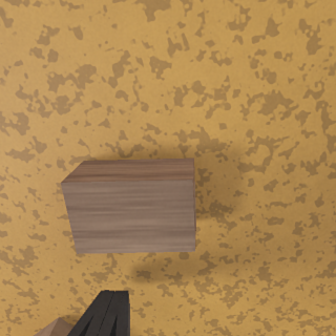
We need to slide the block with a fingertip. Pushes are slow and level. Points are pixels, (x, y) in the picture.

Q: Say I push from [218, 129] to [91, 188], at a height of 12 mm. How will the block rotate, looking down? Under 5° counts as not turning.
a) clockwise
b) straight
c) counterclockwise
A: c
